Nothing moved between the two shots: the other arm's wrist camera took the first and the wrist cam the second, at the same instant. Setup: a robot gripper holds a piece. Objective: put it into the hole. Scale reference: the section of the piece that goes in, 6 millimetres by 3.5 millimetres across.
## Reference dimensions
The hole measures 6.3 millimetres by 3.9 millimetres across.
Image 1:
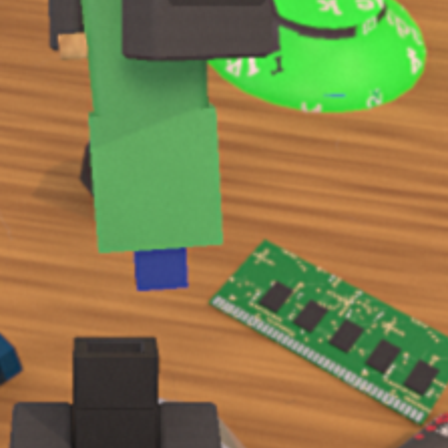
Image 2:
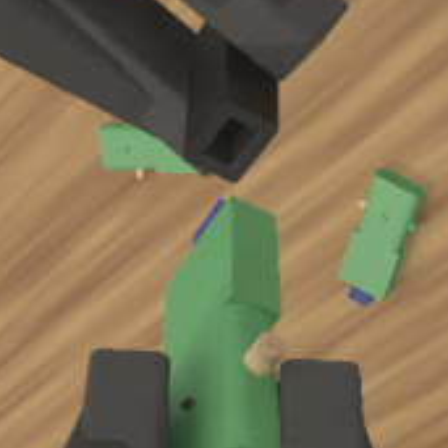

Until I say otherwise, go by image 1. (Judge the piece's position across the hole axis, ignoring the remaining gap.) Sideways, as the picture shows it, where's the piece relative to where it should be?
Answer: Too far right
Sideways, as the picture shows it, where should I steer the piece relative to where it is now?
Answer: Further left
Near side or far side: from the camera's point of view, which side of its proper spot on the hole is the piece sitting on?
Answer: Far side
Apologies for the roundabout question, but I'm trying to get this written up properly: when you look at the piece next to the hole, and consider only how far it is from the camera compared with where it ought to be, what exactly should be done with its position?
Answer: Move it closer to the camera
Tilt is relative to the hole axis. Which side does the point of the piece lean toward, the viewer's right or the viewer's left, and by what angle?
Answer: The viewer's right, 4°
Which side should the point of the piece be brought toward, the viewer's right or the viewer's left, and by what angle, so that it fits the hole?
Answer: The viewer's left, 4°
